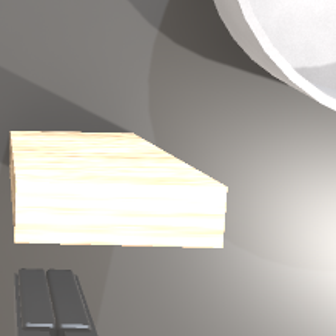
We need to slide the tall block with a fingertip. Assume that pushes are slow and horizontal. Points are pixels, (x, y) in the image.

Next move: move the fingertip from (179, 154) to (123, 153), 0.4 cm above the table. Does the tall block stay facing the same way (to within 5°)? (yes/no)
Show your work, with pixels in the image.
In the image, it goes mostly left.
The center of mass is at (88, 174). Projected to the push's height, it's at (72, 151).
The push's line passes through the center of mass.
Pushing left, through the center of mass, slides it with almost no turn.
Answer: yes
